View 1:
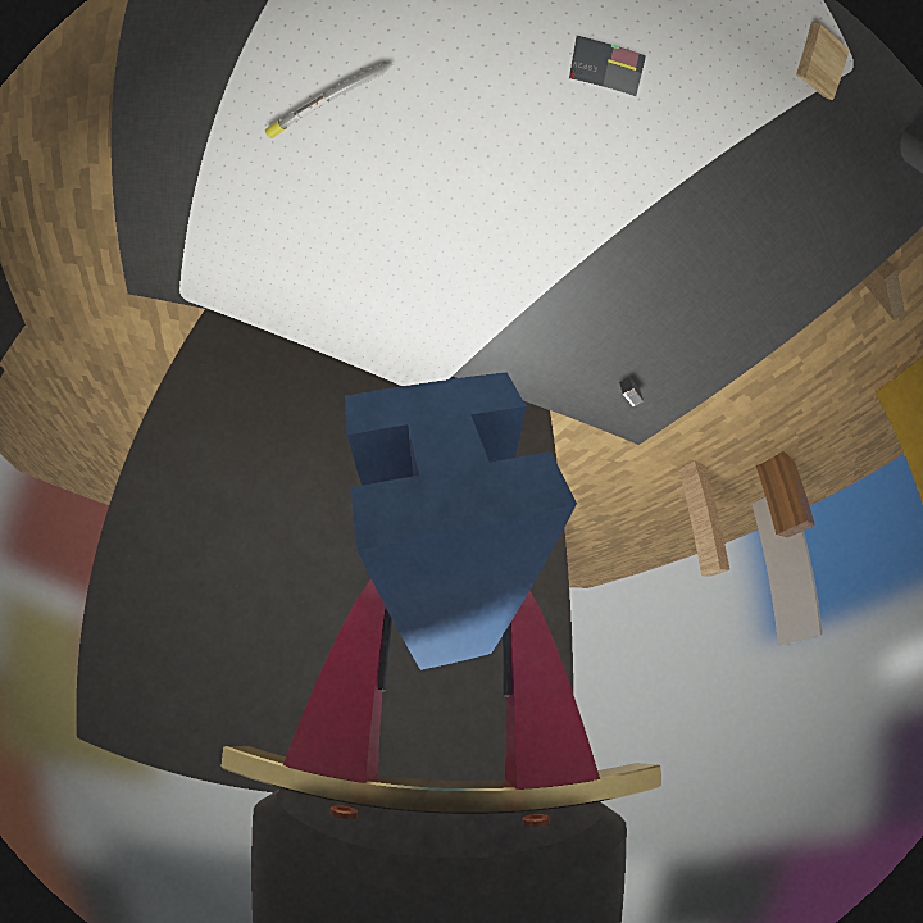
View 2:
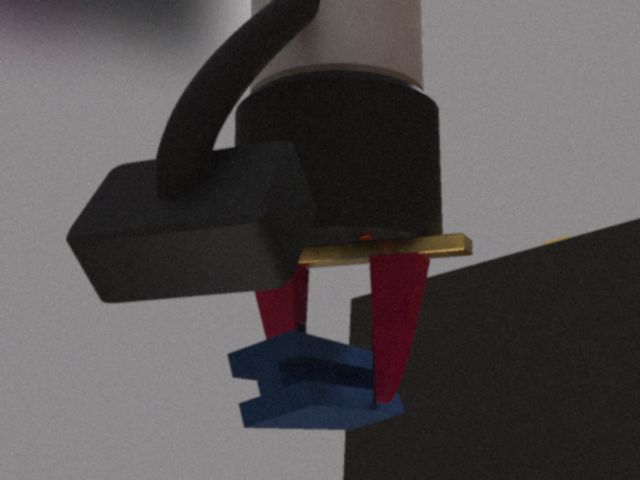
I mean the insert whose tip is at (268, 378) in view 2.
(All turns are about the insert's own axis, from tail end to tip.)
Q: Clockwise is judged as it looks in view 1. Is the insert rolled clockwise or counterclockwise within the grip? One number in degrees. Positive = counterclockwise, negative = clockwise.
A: 16

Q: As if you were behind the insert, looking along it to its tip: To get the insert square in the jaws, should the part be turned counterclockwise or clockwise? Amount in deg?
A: 16 deg counterclockwise
